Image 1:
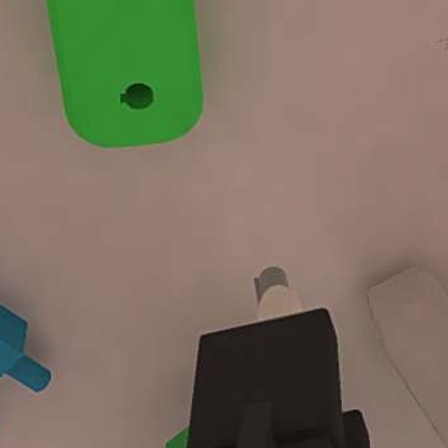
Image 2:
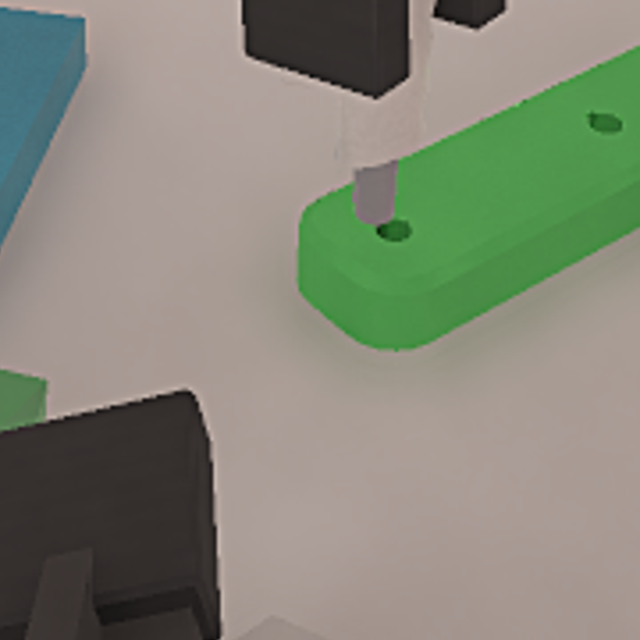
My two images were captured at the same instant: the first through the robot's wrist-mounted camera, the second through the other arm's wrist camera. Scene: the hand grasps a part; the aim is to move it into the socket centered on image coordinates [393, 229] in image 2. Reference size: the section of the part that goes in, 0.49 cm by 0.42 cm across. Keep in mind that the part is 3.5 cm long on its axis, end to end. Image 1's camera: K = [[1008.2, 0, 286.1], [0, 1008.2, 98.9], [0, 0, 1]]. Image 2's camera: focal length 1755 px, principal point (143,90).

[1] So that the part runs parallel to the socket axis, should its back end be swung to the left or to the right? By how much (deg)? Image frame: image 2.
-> 0 deg

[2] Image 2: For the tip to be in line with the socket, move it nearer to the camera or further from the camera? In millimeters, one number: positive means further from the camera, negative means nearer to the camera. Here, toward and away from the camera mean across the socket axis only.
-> 26.8

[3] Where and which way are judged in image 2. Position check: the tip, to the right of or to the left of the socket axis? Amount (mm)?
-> left, 2.4 mm

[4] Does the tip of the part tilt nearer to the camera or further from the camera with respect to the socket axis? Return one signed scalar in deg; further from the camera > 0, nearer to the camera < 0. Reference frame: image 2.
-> 0

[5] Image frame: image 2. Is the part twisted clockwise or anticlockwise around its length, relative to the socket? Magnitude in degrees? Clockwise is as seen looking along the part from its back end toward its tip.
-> anticlockwise, 4 deg
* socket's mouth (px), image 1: (138,96)
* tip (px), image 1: (272,277)
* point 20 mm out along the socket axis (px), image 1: (139,157)
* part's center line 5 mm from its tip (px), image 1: (276,298)
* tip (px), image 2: (374,213)
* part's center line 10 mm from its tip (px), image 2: (379,138)
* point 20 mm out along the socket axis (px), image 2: (405,101)
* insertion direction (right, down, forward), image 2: [0.01, 0.82, 0.57]
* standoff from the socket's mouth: 23.7 mm
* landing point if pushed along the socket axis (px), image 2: (360,373)
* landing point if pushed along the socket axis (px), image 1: (255,195)
